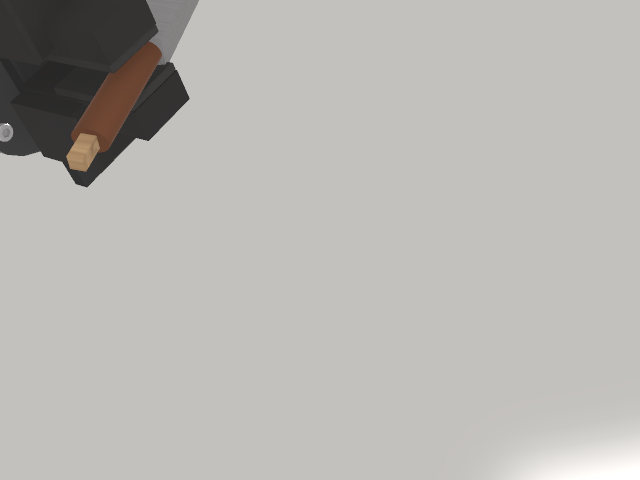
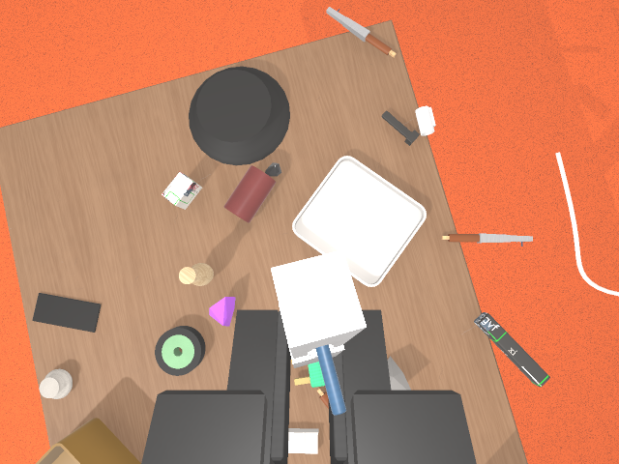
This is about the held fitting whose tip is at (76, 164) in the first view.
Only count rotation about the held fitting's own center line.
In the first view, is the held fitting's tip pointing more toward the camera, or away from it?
Toward

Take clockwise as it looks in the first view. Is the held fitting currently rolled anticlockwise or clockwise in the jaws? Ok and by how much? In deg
Clockwise, 14.9 degrees

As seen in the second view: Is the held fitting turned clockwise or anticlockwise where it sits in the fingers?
Anticlockwise

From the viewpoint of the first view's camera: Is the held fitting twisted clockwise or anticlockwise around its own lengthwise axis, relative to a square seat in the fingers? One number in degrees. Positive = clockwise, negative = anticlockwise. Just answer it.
14.9
